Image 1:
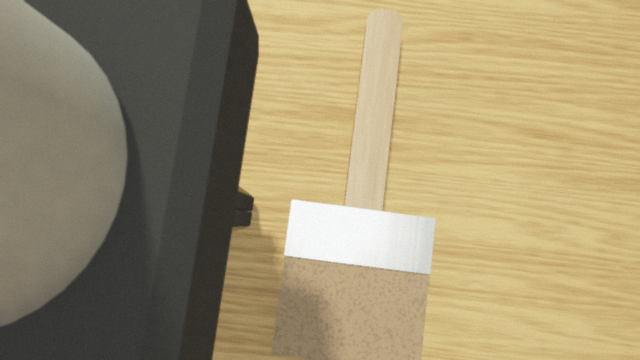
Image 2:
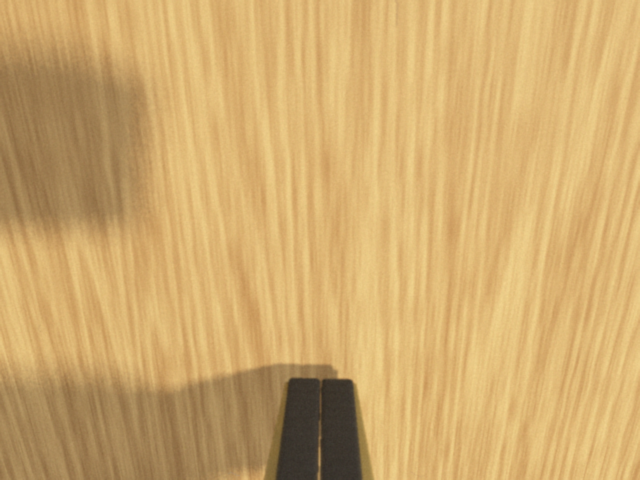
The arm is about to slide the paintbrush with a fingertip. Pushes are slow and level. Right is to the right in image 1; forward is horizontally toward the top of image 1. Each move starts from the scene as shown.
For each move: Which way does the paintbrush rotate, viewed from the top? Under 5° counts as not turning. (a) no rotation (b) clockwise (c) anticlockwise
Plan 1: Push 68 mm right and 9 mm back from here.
a
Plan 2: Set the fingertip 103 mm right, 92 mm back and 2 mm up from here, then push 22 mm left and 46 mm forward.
b
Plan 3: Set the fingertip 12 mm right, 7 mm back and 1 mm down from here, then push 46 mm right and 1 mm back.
a
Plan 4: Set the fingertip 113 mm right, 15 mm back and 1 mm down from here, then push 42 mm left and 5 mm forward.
a
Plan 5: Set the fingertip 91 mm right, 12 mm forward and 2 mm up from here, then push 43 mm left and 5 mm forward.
c
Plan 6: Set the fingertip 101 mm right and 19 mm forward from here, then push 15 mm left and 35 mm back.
b
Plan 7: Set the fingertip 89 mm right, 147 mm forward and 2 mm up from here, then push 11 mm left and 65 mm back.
a
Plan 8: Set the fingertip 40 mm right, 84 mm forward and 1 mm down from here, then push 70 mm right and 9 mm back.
b
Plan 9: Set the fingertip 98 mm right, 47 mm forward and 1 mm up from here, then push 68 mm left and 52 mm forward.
c
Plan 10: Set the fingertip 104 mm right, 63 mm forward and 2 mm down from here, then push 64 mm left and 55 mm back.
c
